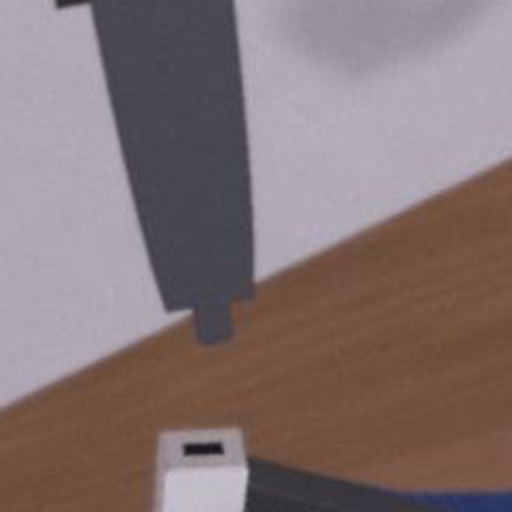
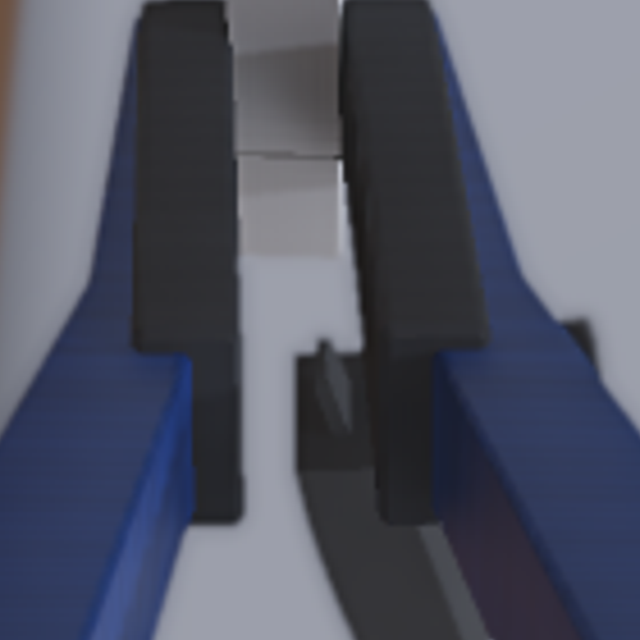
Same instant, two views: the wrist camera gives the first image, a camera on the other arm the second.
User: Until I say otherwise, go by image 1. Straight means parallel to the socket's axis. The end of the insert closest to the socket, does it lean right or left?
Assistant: It leans right.
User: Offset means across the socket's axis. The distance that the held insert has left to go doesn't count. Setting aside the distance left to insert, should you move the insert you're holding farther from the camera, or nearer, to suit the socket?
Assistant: Farther
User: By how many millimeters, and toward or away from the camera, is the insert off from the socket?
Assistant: 1 mm toward the camera.
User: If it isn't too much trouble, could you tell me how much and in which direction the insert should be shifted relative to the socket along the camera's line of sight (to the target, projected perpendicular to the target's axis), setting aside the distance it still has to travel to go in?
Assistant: 1 mm away from the camera
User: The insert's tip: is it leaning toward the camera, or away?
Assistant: away
